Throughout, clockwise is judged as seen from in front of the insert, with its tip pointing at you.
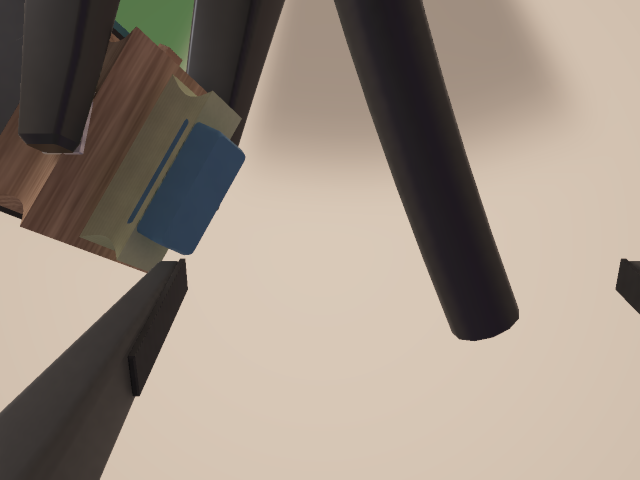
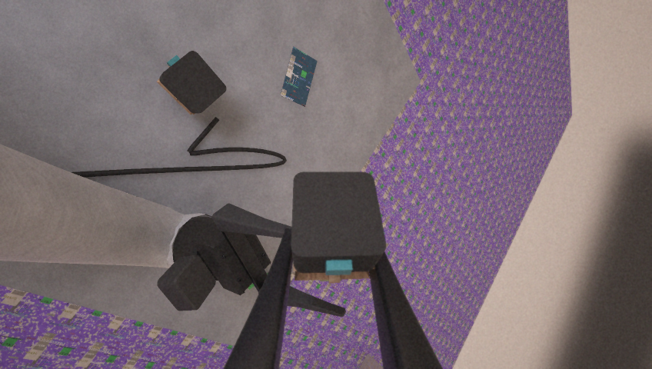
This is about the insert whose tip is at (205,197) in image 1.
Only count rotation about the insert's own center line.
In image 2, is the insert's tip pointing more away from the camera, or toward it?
Away

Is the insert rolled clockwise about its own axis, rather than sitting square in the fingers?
Yes
